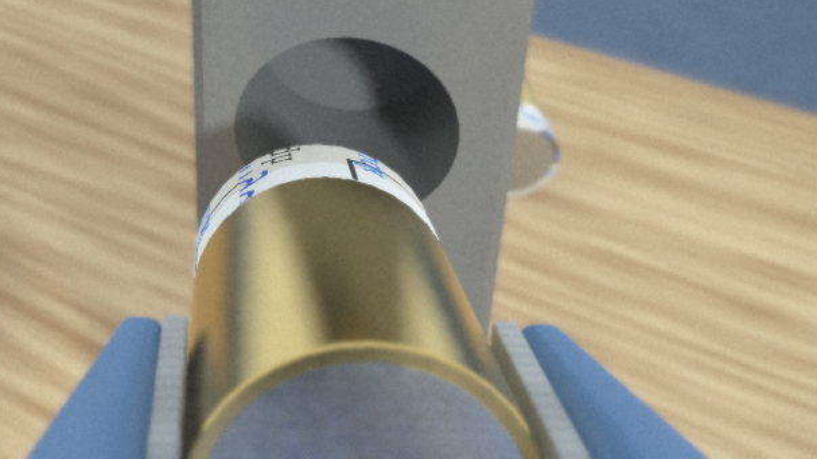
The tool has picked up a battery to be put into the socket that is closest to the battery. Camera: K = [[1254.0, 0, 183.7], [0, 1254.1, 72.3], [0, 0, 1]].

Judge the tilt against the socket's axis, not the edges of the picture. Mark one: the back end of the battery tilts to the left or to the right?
right

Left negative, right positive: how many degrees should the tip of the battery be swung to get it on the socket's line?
6.1°

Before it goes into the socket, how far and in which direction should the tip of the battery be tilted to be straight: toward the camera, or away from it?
19.8° toward the camera

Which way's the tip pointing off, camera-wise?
Away from the camera.

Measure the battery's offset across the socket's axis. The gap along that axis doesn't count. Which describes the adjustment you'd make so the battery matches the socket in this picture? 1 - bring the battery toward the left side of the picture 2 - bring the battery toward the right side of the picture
2

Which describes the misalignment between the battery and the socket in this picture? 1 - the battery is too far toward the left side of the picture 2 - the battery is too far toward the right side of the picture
1

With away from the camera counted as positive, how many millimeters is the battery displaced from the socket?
0.9 mm

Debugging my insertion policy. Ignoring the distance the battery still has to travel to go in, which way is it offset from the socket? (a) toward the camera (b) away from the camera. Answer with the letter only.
b
